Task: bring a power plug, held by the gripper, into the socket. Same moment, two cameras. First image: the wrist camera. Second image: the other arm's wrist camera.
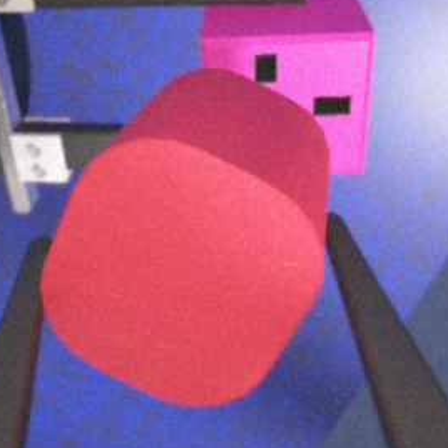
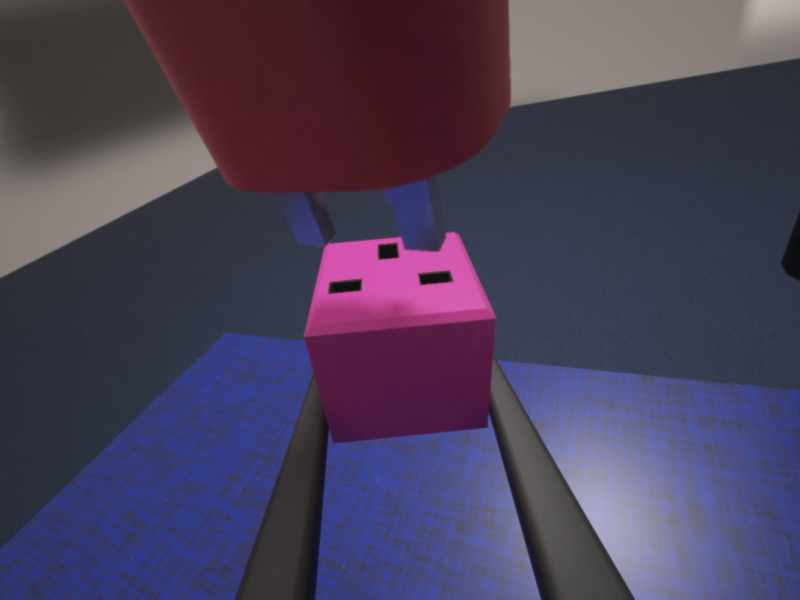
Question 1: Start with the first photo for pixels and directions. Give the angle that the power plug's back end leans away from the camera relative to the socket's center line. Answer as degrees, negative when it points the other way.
-9
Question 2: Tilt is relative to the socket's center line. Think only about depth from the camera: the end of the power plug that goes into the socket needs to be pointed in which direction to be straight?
Toward the camera
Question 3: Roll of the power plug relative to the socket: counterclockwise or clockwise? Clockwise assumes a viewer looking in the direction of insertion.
Clockwise
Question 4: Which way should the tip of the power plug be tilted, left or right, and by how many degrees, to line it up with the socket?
Left, 8 degrees
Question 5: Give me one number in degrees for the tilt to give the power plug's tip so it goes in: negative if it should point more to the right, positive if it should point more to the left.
+8°
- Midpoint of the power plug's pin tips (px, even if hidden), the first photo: x=232, y=151
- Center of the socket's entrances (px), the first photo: x=302, y=106
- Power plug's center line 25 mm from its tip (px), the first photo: x=212, y=195
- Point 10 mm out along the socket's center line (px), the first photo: x=305, y=124
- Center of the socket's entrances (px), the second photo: x=389, y=263
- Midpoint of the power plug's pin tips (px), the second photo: x=388, y=214
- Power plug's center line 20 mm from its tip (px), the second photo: x=359, y=107
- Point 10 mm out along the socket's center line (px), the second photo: x=385, y=228
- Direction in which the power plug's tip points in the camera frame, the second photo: [0.21, 0.71, 0.67]
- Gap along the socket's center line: 20.4 mm
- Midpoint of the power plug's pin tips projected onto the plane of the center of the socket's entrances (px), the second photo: x=397, y=300
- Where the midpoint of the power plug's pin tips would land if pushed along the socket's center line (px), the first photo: x=233, y=112
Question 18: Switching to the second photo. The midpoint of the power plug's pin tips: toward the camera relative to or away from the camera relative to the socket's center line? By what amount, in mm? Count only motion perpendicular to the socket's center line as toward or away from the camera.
18.1 mm toward
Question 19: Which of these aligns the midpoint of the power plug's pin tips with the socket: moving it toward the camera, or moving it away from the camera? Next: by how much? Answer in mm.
18.1 mm away
